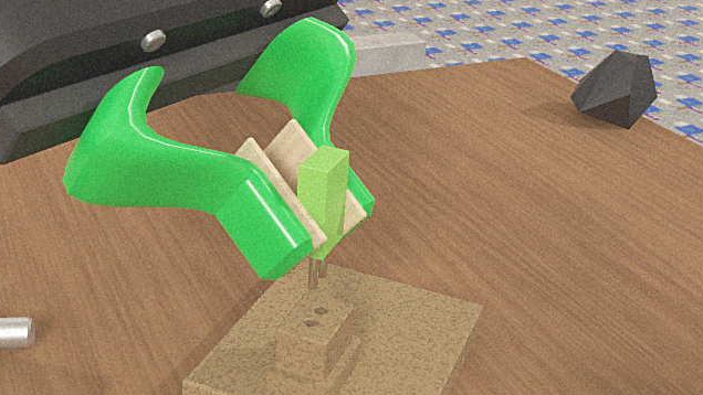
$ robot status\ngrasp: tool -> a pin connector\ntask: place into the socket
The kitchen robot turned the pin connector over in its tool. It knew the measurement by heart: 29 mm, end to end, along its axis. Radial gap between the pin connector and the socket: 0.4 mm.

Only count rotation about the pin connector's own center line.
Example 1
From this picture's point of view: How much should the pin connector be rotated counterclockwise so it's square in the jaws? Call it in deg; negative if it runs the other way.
-14

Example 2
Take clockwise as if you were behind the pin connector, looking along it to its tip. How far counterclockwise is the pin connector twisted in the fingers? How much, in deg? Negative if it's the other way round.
14

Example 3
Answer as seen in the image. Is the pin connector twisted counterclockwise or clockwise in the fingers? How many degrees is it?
Counterclockwise, 14 deg

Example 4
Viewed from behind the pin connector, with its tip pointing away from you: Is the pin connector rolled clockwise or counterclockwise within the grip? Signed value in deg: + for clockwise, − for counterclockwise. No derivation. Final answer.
-14

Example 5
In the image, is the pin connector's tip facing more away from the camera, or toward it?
Away
